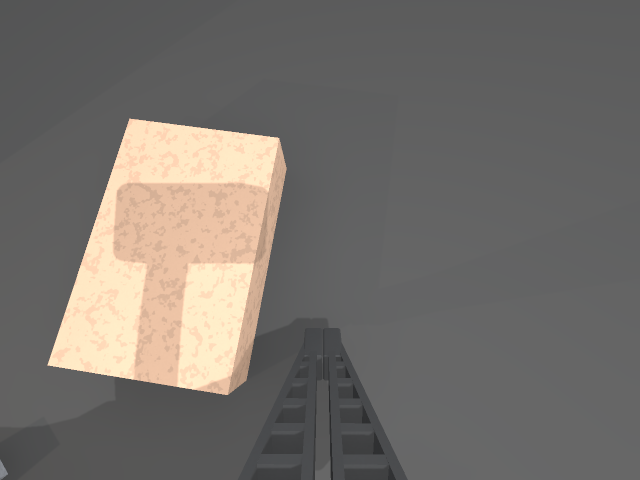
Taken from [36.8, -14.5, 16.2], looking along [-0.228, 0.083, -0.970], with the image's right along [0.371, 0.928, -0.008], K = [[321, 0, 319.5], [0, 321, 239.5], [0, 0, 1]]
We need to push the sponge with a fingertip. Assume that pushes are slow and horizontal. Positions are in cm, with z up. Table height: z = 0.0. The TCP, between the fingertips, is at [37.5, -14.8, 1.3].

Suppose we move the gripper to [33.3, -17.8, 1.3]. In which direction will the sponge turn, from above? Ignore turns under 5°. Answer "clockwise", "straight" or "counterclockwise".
straight

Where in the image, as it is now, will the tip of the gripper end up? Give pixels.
[227, 277]

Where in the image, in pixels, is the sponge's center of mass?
[188, 249]
